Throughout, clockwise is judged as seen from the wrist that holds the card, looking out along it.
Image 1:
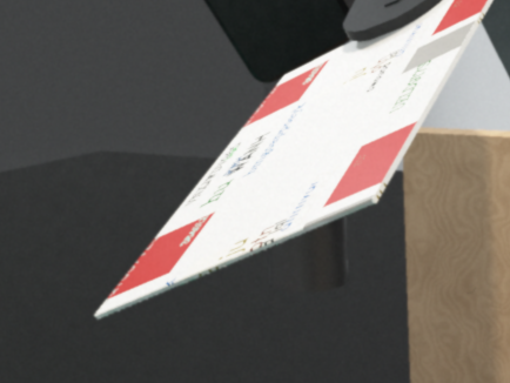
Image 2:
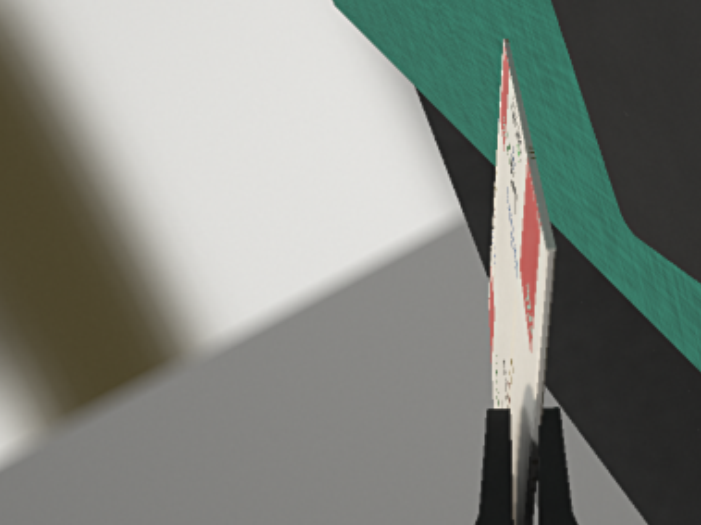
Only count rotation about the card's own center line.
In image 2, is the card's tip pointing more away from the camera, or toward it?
Away
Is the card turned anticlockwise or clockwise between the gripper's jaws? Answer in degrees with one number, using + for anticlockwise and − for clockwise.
-5
